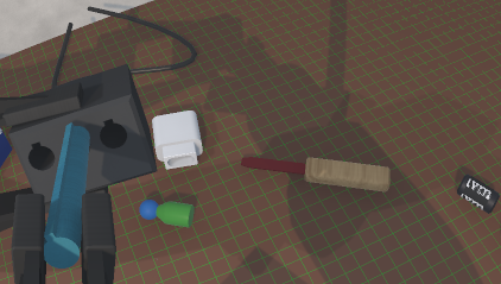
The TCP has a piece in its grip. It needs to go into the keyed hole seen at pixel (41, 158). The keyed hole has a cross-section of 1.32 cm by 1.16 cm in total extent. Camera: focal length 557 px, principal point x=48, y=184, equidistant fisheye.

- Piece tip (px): x=77, y=137
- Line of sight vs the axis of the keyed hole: 25°
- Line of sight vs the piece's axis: 22°
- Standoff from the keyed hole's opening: 4 mm
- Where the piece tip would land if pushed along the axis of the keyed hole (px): x=78, y=133
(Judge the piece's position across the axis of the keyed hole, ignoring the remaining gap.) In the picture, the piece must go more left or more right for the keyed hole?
More left
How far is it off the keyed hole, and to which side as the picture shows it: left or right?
13 mm to the right
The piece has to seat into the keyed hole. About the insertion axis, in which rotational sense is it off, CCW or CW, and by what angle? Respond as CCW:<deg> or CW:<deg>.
CCW:10
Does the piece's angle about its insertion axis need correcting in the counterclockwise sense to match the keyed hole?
No.
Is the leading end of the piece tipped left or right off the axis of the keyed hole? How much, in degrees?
0°
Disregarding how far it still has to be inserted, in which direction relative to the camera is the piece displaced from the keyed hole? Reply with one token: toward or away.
toward
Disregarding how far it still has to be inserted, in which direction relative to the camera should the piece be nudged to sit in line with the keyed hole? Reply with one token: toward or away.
away
